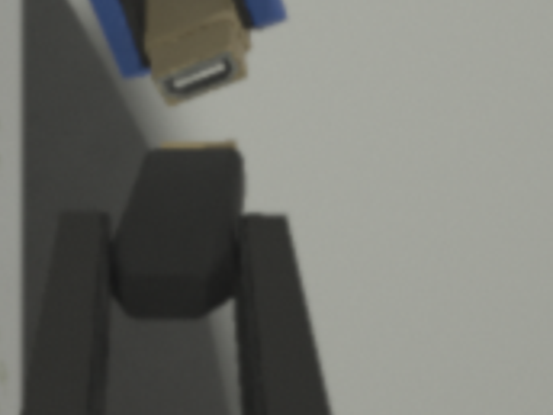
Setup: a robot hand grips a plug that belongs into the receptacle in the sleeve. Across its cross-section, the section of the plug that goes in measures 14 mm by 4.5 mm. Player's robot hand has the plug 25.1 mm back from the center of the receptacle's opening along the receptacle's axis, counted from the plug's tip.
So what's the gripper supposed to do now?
Swing the plug's tail end 7° right and 18° to the far side, pivoting on its leading end. Turn it 20° counterclockwise, as seen from its tail end. Shift the plug 2.0 mm to the far side. Then slide it straight in.
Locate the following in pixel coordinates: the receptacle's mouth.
(199, 78)
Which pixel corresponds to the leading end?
(200, 152)
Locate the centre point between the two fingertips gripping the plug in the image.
(172, 254)
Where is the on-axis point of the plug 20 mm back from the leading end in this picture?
(187, 201)
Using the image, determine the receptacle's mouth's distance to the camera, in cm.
20.7 cm
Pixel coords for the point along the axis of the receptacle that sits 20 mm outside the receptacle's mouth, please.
(201, 142)
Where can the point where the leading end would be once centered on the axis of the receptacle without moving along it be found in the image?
(202, 160)
